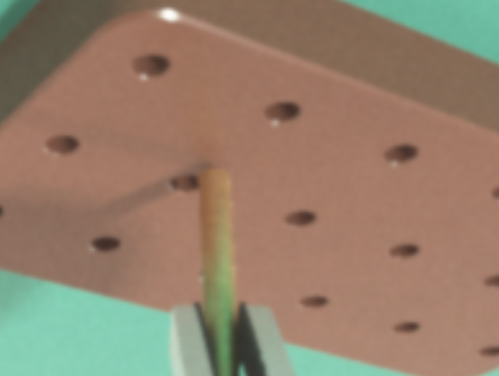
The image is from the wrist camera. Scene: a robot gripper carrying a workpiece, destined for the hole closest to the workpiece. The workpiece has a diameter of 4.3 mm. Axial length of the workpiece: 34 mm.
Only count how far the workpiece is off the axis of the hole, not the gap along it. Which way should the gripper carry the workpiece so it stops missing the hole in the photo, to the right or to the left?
It should carry it to the left.
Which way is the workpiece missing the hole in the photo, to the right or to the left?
It's missing it to the right.
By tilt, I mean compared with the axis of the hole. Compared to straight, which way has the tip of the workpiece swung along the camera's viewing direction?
Away from the camera
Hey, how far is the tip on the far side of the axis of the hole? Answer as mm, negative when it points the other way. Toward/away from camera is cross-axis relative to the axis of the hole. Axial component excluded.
-4
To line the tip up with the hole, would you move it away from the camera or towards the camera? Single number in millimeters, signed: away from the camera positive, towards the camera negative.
4
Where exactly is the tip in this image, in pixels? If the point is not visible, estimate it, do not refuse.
(213, 173)
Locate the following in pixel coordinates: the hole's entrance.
(186, 184)
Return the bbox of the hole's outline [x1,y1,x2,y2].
[169, 175, 202, 192]
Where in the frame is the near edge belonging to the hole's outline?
(185, 176)
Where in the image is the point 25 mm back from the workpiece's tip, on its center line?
(221, 342)
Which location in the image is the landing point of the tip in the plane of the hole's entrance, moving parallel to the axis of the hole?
(212, 165)
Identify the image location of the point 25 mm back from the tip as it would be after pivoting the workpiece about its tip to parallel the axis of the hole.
(241, 350)
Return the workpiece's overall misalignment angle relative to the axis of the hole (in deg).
7 degrees
